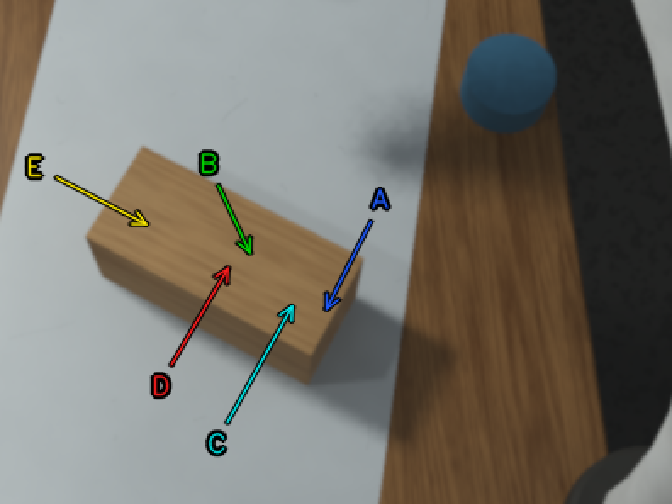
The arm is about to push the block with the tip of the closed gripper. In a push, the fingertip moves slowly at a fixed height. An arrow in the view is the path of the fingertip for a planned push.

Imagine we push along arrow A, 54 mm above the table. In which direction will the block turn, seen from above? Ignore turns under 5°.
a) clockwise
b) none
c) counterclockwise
a

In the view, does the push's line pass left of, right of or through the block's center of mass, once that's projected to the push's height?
Right of it

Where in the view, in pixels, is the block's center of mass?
(226, 268)

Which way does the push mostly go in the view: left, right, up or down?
down

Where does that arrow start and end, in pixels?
From (371, 221) to (326, 308)
